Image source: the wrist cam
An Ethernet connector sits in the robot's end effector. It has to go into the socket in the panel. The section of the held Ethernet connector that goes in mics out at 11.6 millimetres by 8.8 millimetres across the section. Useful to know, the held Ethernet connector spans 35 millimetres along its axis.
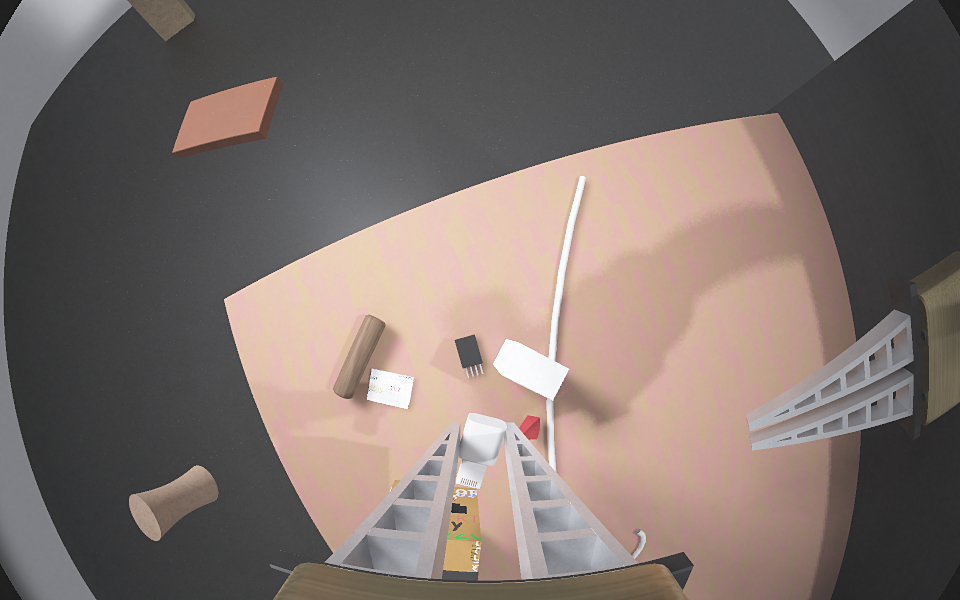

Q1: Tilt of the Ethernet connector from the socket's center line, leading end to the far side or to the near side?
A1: far side

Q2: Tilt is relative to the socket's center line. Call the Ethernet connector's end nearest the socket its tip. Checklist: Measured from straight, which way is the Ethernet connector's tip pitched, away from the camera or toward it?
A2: The tip is pitched 5° away from the camera.

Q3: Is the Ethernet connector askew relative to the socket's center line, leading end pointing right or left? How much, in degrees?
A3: left, 10 degrees

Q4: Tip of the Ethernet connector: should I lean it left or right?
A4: Right.

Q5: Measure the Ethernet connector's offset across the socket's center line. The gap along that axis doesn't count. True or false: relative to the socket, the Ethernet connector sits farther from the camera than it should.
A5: True

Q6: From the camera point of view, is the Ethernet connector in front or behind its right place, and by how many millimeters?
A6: Behind, 9.6 mm
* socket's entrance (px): (453, 508)
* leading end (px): (467, 483)
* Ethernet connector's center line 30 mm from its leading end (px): (484, 429)
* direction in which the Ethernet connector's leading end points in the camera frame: [-0.27, 0.96, 0.00]
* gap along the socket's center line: 10.2 mm
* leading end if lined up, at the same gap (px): (455, 490)
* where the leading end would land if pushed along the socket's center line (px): (466, 500)
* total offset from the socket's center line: 11.1 mm
